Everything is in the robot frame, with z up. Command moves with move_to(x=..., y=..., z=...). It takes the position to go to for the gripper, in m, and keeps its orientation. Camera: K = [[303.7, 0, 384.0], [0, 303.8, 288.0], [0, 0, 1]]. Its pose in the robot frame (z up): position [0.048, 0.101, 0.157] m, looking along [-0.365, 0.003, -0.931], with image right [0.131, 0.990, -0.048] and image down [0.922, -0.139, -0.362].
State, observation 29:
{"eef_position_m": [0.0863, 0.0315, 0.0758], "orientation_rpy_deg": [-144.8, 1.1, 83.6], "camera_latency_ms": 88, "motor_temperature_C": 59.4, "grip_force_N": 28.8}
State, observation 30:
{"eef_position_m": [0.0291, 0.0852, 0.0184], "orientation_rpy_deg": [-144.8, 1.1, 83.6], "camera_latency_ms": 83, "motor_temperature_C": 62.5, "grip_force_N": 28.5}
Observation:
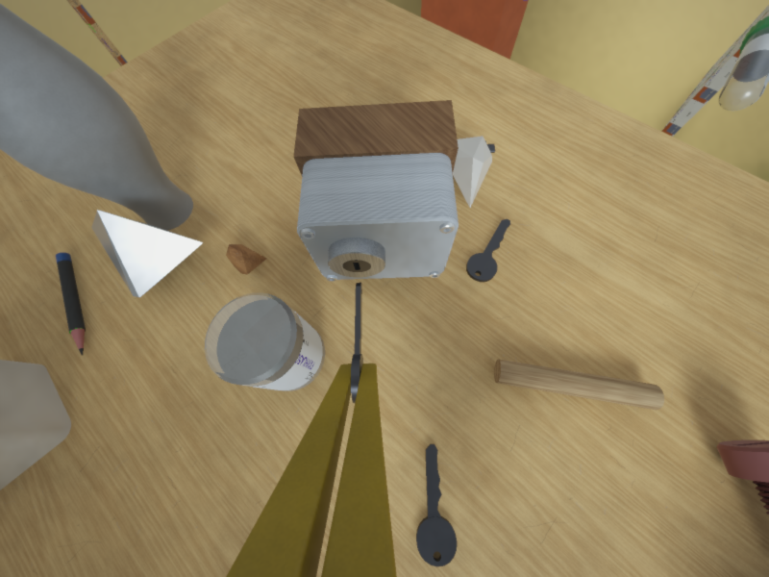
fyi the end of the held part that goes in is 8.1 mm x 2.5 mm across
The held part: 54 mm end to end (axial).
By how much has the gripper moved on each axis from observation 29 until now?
[-0.0572, 0.0537, -0.0574]
